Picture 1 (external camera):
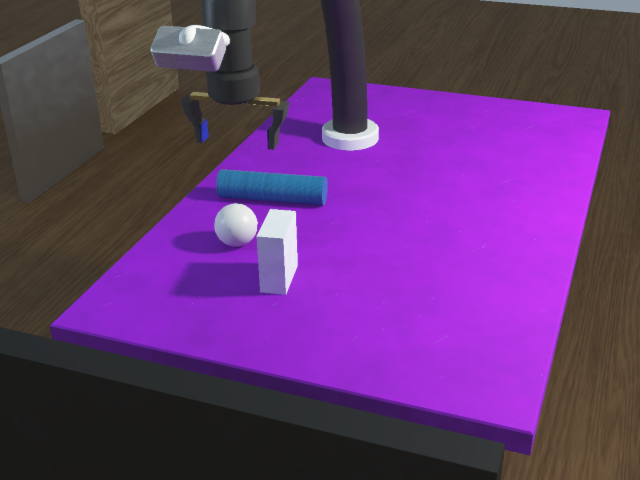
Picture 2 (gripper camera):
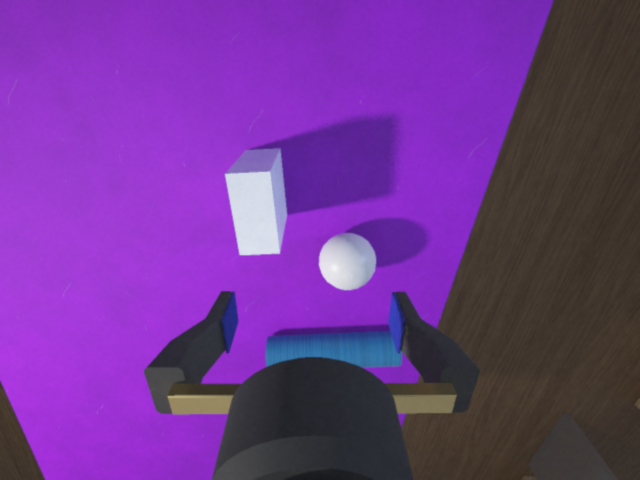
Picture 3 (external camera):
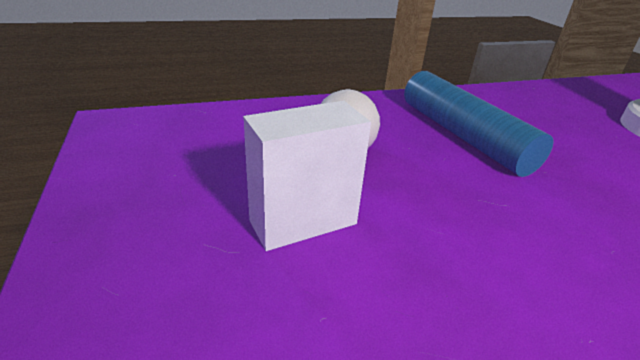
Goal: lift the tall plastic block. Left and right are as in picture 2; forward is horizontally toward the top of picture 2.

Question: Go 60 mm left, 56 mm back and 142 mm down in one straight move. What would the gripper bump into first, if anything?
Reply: Nothing
